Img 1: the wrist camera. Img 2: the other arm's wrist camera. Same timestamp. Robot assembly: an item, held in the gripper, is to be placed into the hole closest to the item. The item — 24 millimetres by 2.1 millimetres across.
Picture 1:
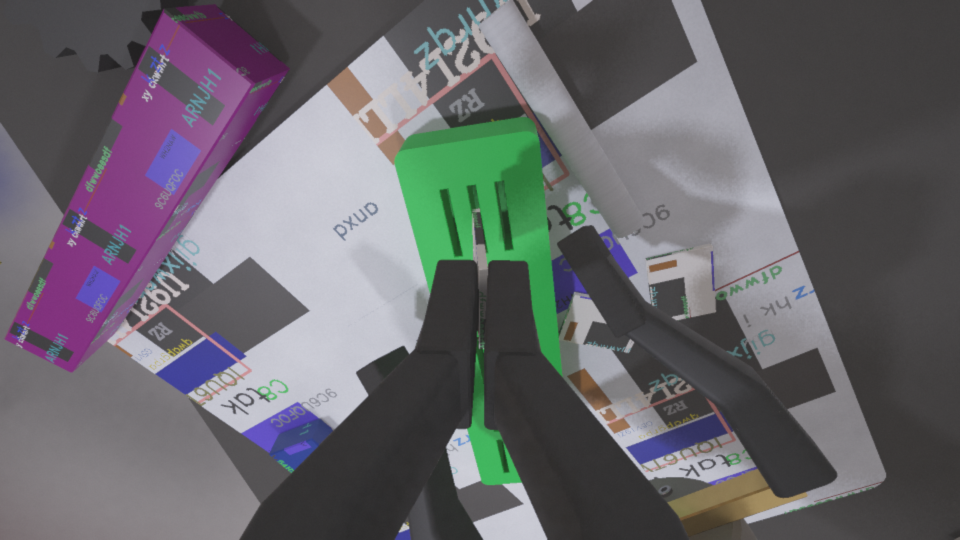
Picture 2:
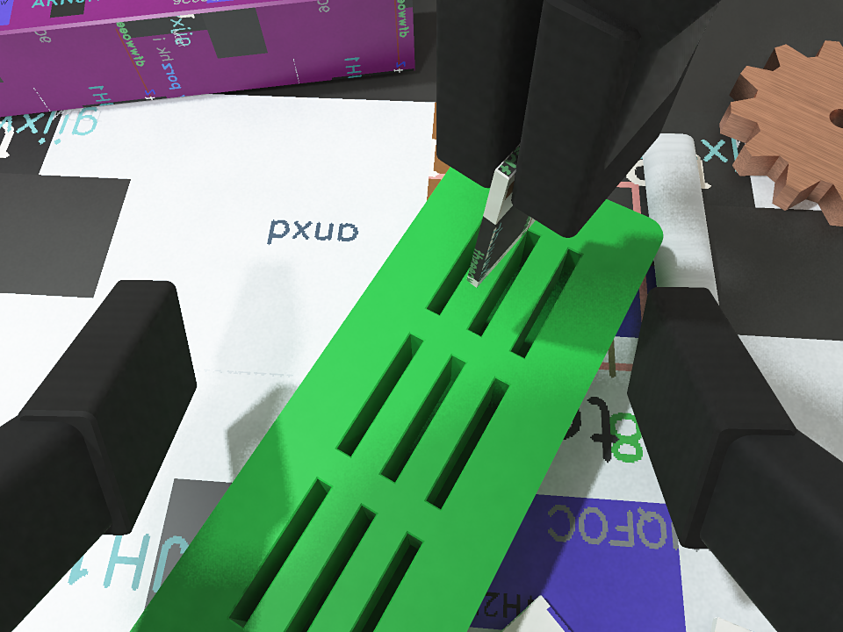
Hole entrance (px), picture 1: (477, 220)
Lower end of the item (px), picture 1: (476, 245)
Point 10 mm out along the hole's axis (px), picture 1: (476, 235)
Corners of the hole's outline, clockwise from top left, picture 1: (466, 186), (475, 184), (488, 252), (479, 253)
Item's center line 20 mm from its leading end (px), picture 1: (480, 283)
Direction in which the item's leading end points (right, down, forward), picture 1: [-0.06, -0.55, 0.83]
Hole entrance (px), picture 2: (505, 280)
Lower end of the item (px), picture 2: (514, 235)
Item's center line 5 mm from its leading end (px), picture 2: (520, 220)
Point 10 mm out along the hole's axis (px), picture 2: (510, 253)
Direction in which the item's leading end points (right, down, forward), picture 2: [-0.04, 0.39, 0.92]
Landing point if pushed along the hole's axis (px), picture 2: (506, 281)
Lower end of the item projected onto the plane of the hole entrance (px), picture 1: (478, 221)
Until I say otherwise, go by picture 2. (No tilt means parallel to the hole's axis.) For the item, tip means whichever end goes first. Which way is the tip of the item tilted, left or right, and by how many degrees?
Left, 5 degrees
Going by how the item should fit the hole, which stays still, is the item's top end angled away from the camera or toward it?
The top end is angled 3 degrees toward the camera.
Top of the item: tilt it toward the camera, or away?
Away
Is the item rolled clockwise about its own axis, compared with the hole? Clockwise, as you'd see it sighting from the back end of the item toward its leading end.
Yes
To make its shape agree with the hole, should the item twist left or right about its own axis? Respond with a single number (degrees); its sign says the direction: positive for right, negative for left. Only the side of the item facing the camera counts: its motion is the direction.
9
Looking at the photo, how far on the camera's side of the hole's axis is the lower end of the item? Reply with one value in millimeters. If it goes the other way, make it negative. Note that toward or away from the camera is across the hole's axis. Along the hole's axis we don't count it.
0
